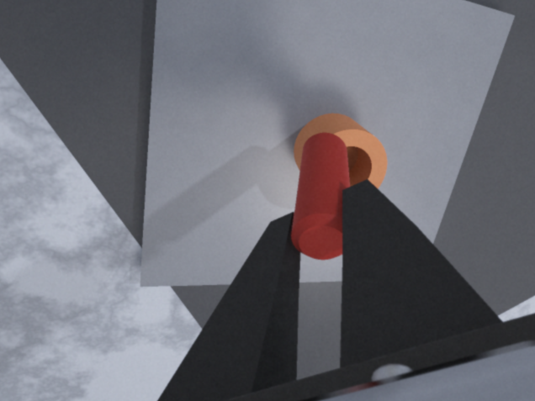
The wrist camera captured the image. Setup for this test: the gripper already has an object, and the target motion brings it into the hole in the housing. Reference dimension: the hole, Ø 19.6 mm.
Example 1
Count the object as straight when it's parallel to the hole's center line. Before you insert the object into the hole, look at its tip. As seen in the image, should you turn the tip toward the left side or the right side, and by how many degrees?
The left side, 16.9 degrees
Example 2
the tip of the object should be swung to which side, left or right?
left
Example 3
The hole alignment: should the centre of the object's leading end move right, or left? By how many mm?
right, 10.4 mm
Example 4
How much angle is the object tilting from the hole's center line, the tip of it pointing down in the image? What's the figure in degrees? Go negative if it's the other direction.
-9.1
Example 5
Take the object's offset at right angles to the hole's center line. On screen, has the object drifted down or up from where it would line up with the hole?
Up
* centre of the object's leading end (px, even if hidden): (324, 149)
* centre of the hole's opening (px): (348, 170)
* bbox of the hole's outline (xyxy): [323, 146, 371, 193]
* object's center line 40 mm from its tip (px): (322, 231)
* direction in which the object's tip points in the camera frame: [0.02, -0.51, 0.86]
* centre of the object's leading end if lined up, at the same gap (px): (351, 174)
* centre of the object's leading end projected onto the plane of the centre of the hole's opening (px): (321, 145)
